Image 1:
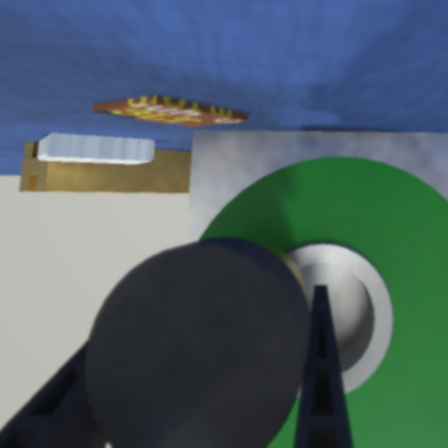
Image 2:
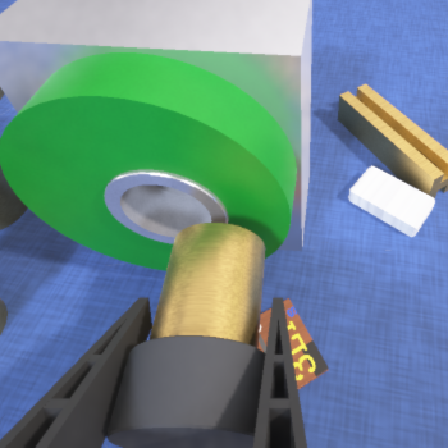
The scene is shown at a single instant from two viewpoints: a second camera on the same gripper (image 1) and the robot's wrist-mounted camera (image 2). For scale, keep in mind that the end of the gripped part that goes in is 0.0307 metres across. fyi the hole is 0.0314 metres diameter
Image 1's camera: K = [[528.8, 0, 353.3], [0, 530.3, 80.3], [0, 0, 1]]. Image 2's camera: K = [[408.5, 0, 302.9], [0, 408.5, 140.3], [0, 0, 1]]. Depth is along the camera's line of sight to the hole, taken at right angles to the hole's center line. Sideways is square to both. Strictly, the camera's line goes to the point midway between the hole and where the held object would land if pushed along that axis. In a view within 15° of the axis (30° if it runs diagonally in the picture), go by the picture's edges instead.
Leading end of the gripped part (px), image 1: (251, 300)
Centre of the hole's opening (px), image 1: (321, 319)
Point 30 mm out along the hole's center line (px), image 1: (325, 347)
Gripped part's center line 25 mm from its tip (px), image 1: (230, 321)
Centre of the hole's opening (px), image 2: (166, 213)
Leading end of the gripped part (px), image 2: (220, 248)
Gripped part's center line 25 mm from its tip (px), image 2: (208, 323)
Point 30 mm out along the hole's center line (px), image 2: (133, 298)
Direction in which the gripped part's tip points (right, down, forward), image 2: [0.00, -0.71, 0.71]
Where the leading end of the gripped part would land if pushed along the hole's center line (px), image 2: (225, 228)
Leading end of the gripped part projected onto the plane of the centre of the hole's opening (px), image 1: (254, 295)
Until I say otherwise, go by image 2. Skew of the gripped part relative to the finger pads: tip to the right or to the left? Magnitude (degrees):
0 degrees
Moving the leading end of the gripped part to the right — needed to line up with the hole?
No
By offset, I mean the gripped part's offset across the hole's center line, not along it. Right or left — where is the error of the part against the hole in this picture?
Right
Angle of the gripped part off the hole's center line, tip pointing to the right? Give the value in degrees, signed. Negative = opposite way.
-5
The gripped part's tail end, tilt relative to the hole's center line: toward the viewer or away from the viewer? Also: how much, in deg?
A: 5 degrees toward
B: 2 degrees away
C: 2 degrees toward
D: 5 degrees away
C
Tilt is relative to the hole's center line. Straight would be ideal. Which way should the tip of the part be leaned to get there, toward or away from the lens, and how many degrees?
Toward the lens, 2°
